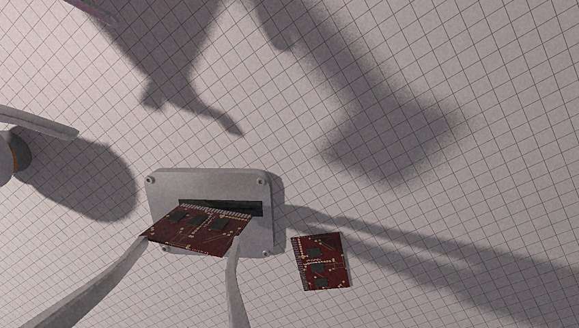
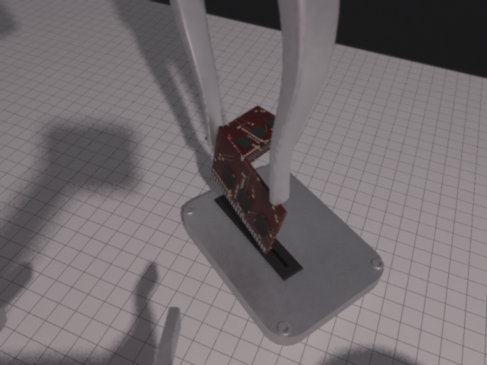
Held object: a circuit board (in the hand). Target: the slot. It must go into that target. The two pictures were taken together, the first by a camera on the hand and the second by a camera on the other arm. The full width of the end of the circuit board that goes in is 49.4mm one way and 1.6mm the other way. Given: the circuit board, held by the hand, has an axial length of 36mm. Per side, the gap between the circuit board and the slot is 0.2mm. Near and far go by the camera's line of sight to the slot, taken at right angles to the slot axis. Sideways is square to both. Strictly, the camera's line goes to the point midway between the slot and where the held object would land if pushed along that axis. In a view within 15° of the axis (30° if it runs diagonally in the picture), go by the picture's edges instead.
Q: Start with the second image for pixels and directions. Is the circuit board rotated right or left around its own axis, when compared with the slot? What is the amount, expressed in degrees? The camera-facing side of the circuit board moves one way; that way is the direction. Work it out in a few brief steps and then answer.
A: Across its leading end, its midline runs from [212, 175] to [266, 253]
Matched to the slot, that would run from [211, 176] to [268, 252]
So it's rolled about 2° left
=> 2 degrees left
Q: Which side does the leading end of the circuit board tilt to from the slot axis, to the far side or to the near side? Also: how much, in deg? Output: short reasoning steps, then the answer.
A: Leading end at [238, 212]
30 mm back along its center line: [248, 174]
If it were straight, that would be at [240, 166]
The difference has a component of 6.6 px to the near side
At about 1.67 px/mm, that's 6.6 / 1.67 = 4.0 mm
Its back end leans asin(4.0 / 30) = 8° that way, so its leading end points to the far side
=> 8 degrees to the far side
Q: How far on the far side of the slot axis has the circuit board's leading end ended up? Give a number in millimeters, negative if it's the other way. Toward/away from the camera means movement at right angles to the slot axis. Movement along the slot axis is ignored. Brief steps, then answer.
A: The second image: leading end at [238, 212], slot at [255, 230]
The first image: leading end at [215, 209], slot at [219, 208]
Let g be the gap along the axis, d the offset away from the second image's camera, and s the offset to the right in the second image
s ≈ -9.0 mm
In the second image it looks 7.7 mm out along the axis: 0.61 g + 0.79 d + 0.03 s = 7.7
In the first image it looks -1.7 mm across the axis (right is positive): 1.0 d - 0.03 s = -1.7
Solving: g = 15.6 mm, d = -2.0 mm
=> -2.0
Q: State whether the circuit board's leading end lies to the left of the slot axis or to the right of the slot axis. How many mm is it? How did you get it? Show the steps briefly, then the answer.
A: Leading end at [238, 212], slot at [255, 230]
Gap along the axis ≈ 15.5 mm
Pushed straight in, it lands at [237, 232]
Its miss has a component of 18.0 px left
Scale that way ≈ 2.01 px/mm
Offset = 18.0 / 2.01 = 9.0 mm
=> 9.0 mm left
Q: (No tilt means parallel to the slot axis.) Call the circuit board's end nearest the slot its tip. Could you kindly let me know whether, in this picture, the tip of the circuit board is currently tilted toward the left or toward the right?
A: The tip is tilted toward the left.
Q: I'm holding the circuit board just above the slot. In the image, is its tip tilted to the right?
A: No
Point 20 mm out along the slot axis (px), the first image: [208, 225]
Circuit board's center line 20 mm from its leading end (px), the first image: [196, 228]
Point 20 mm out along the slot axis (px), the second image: [258, 204]
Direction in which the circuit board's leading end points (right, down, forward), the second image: [-0.16, 0.58, 0.80]
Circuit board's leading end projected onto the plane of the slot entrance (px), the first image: [224, 197]
